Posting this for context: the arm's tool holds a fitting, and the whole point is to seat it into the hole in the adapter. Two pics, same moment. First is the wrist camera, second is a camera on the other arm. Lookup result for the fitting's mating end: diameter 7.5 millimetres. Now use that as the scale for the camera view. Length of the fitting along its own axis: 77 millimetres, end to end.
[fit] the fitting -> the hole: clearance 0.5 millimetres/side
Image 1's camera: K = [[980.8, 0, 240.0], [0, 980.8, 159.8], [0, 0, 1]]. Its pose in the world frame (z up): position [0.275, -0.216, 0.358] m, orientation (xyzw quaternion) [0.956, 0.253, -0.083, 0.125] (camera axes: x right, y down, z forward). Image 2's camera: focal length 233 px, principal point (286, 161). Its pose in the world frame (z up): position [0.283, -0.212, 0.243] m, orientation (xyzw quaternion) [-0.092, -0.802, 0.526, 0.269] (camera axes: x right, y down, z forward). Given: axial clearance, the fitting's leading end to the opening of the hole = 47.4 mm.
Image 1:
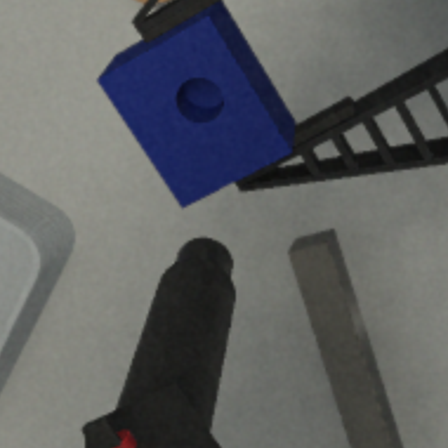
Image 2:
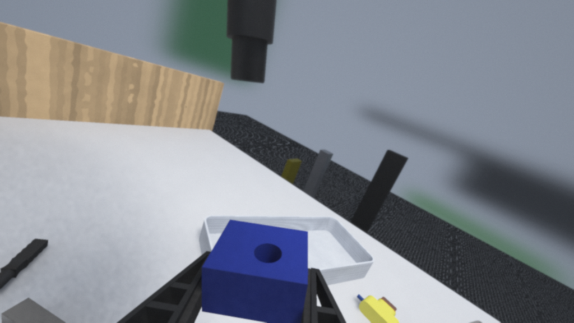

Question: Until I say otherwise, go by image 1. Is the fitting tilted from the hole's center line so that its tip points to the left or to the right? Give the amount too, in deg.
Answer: 0 deg

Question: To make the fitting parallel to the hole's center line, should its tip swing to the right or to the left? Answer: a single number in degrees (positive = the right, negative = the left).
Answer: 0

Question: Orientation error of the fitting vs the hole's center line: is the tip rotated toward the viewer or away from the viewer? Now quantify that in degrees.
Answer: 0 deg

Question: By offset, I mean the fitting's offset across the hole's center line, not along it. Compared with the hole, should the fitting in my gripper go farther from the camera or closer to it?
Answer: It should go closer to the camera.

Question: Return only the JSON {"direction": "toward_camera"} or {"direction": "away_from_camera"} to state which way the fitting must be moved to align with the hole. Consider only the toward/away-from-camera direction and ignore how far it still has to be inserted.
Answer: {"direction": "toward_camera"}
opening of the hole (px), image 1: (199, 100)
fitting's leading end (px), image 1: (205, 261)
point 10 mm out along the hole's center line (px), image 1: (191, 120)
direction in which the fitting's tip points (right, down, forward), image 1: [0.09, -0.38, 0.92]
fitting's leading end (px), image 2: (247, 81)
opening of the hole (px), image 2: (268, 252)
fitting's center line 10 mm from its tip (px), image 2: (250, 30)
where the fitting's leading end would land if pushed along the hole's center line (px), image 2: (237, 255)
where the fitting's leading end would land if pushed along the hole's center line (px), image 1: (239, 132)

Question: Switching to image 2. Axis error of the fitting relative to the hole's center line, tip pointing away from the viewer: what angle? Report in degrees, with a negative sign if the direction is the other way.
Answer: 0

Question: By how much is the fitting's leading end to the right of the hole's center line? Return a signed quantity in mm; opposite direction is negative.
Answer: -8.8

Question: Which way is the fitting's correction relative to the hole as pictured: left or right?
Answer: Right
